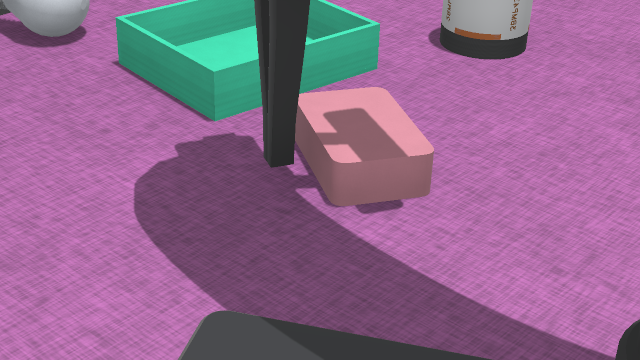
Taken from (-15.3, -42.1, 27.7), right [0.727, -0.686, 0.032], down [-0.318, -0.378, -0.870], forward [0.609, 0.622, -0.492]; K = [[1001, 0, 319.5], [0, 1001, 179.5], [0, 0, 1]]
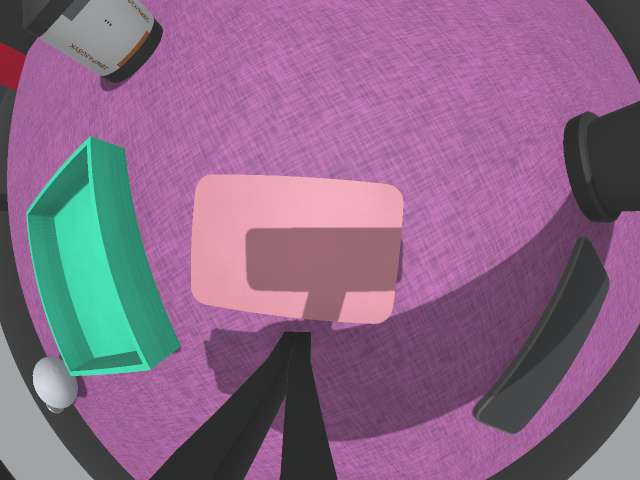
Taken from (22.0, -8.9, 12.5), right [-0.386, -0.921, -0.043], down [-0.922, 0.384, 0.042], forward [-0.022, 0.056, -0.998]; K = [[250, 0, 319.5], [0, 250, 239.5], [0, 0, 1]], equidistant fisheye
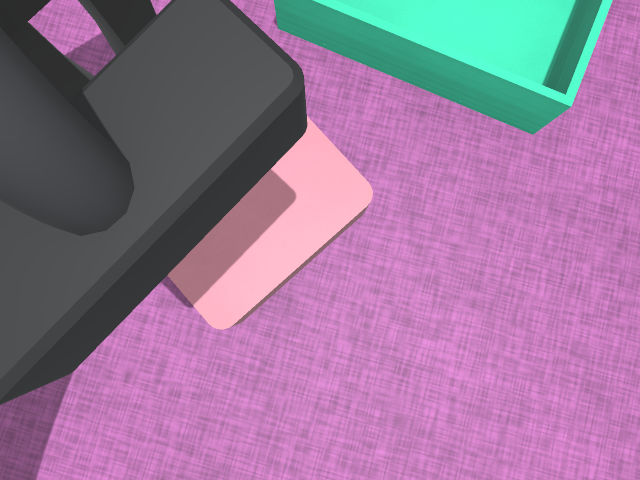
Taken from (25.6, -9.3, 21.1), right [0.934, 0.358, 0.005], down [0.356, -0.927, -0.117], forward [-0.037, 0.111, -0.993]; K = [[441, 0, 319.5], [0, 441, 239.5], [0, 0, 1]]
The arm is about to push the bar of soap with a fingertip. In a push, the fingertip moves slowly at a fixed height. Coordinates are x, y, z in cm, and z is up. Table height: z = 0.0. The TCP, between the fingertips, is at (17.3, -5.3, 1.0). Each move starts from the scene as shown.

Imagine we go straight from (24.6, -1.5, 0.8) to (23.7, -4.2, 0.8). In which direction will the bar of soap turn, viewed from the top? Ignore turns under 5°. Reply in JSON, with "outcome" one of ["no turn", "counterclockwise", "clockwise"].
{"outcome": "no turn"}

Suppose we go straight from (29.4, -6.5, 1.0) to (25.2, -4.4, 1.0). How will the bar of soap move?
It slides, and turns counterclockwise by about 15° (seen from above).

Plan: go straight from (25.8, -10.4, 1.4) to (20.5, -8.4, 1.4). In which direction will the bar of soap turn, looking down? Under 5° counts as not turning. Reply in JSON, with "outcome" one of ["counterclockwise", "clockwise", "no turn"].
{"outcome": "clockwise"}
